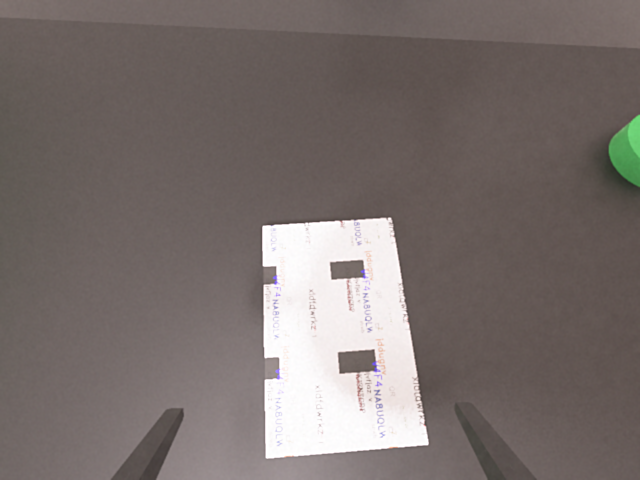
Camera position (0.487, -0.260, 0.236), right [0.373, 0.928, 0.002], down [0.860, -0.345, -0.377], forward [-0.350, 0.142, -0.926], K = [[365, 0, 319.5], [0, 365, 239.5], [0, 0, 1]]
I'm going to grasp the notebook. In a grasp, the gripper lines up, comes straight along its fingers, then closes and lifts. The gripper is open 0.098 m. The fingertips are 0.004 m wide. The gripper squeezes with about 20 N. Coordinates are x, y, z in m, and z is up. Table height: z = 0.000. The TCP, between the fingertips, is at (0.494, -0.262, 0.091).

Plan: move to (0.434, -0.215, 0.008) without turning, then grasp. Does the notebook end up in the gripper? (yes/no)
no

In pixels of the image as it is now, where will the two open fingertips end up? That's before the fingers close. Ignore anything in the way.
(276, 279) and (428, 277)
